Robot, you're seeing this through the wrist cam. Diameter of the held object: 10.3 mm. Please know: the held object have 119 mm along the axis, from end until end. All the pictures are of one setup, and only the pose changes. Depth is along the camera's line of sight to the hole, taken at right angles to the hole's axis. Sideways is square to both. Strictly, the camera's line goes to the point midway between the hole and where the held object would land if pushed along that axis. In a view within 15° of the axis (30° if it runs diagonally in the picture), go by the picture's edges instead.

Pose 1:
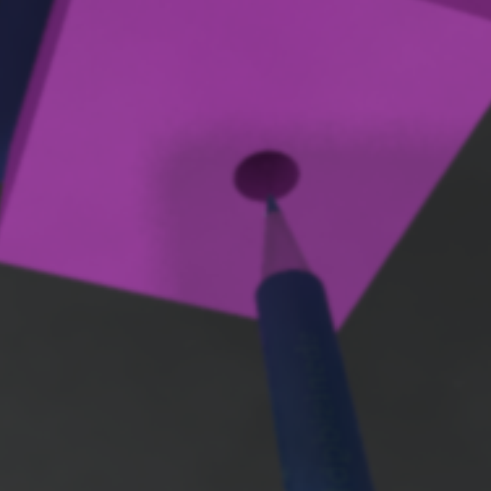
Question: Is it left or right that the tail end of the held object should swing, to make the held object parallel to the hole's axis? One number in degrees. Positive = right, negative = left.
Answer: 0

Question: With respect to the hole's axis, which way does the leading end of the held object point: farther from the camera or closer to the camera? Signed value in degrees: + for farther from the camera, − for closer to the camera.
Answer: 0

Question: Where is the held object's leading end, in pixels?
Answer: [270, 196]

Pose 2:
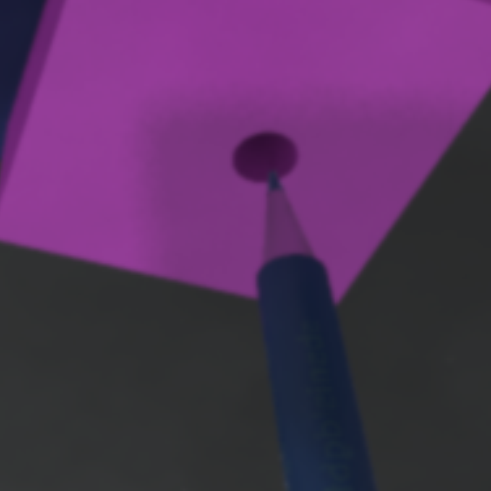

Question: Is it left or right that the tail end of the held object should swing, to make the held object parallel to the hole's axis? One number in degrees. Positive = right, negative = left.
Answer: 0

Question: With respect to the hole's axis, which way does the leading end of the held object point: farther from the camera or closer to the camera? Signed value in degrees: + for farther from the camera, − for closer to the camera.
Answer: -2

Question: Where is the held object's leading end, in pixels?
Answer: [272, 172]

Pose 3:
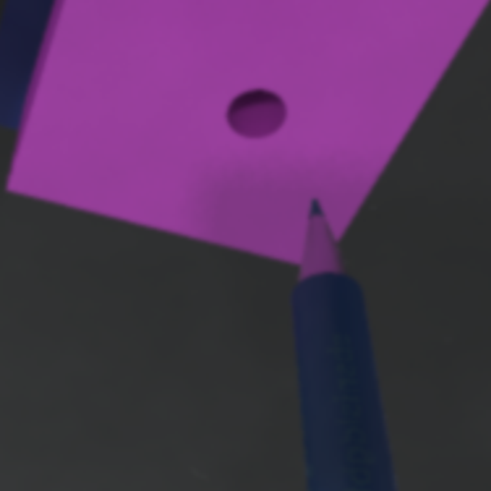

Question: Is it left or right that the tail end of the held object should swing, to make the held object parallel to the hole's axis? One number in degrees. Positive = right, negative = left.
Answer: 3

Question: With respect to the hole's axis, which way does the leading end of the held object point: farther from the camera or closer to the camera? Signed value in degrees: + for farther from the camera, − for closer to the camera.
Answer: 1

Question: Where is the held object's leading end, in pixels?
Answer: [314, 200]

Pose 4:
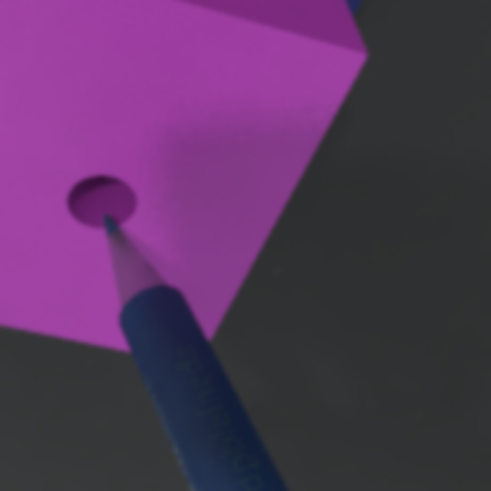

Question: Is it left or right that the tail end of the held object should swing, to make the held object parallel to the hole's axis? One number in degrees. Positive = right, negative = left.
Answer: -19

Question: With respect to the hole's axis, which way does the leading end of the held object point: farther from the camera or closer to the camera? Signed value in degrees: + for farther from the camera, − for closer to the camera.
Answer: 2

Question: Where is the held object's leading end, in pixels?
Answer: [106, 216]

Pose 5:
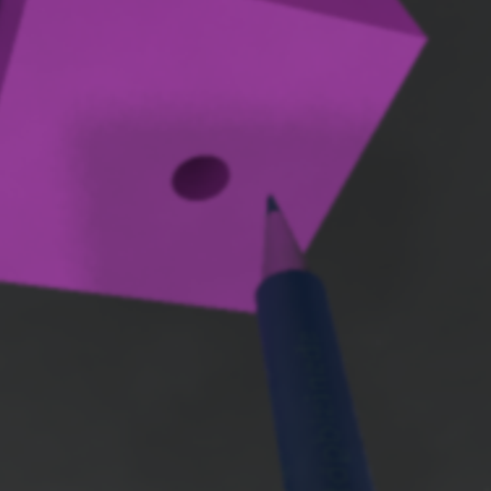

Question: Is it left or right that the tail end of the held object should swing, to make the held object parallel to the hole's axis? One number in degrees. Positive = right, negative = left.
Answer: 6

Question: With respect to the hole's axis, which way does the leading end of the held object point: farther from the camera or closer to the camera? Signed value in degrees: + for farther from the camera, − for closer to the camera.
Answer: 3

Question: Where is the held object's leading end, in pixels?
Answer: [270, 196]

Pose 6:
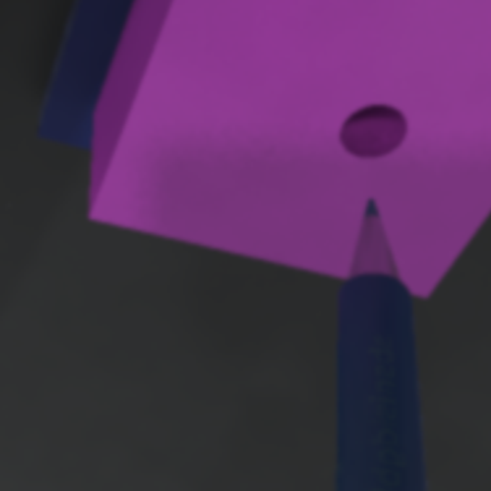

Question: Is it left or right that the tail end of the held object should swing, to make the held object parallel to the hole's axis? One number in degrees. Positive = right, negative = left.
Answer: 10

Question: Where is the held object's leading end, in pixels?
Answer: [371, 200]

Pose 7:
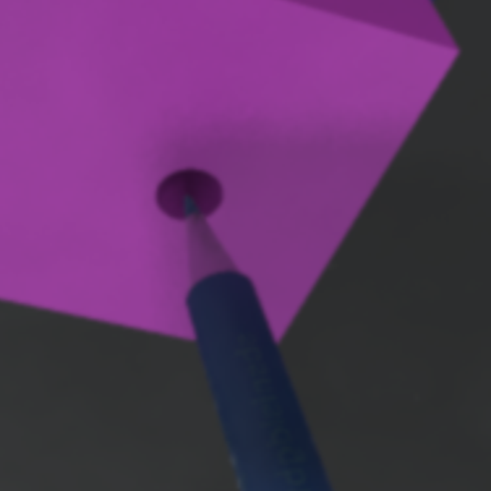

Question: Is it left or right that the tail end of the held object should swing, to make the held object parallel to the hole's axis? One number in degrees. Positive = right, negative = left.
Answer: -9

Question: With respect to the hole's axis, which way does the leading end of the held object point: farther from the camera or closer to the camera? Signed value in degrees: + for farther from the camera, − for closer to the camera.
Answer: -1

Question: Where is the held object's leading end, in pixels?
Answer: [187, 198]

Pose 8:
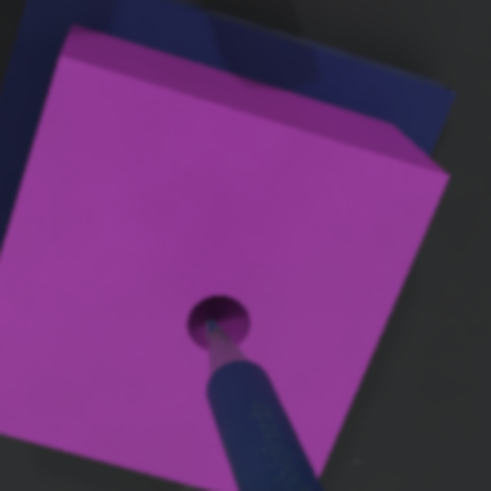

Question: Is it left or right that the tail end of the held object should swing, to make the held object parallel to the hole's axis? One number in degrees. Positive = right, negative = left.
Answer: -6

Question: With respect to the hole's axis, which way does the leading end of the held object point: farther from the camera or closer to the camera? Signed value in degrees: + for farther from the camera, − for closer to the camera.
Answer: -1

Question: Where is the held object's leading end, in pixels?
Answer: [210, 321]
